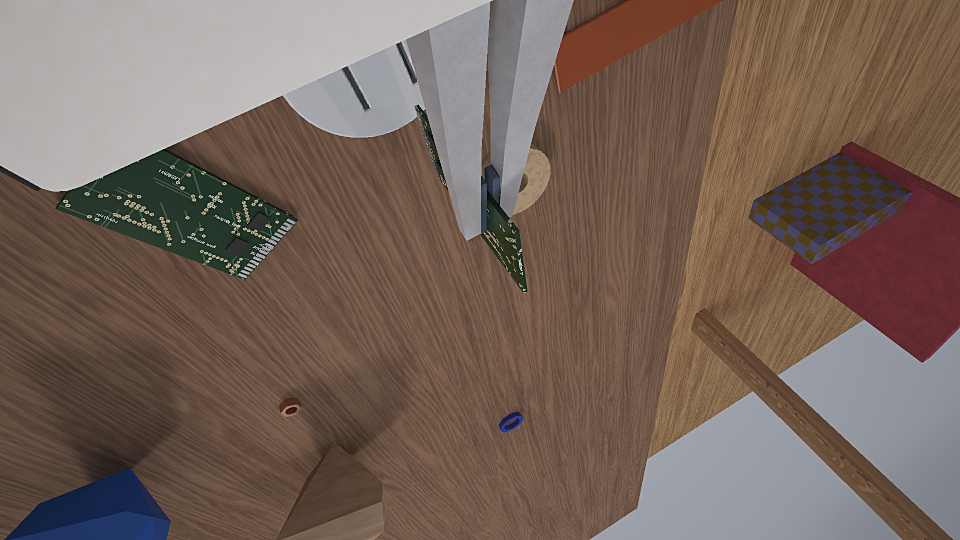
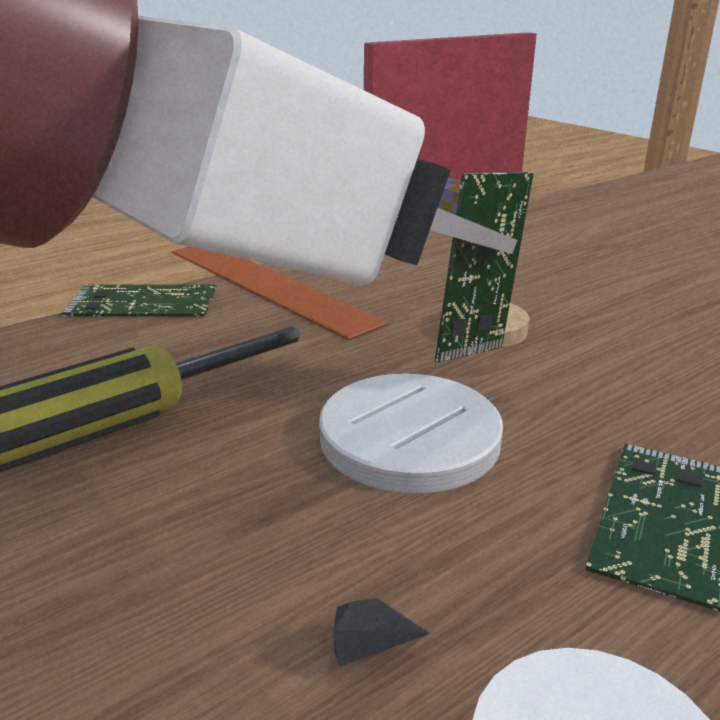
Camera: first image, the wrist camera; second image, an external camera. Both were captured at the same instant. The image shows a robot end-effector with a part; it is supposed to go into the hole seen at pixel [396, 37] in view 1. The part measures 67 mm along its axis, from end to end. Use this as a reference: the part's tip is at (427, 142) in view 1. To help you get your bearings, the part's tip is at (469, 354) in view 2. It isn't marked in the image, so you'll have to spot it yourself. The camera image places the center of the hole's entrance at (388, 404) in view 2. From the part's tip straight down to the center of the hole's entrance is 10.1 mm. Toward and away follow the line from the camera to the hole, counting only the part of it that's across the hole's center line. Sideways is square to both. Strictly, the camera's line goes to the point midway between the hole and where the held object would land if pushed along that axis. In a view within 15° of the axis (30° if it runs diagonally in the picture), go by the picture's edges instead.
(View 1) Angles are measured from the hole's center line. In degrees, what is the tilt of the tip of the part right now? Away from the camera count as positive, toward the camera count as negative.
-8°

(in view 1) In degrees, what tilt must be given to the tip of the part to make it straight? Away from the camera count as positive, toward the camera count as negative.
+8°

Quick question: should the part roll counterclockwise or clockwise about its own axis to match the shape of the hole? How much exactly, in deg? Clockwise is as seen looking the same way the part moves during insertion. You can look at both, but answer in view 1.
Counterclockwise, 4°

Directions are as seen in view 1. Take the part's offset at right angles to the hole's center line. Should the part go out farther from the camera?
No

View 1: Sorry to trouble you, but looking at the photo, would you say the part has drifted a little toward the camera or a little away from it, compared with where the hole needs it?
away
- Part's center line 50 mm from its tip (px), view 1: (494, 228)
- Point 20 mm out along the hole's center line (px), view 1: (418, 59)
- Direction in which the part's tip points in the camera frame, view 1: [-0.50, -0.70, 0.52]
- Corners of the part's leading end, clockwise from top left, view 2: (434, 361), (498, 346), (502, 347), (437, 363)
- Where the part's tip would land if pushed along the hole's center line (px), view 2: (467, 378)
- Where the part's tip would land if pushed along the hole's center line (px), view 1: (417, 130)

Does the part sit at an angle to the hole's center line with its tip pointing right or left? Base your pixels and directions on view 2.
Left

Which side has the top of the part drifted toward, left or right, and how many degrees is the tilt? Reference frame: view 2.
Right, 5°
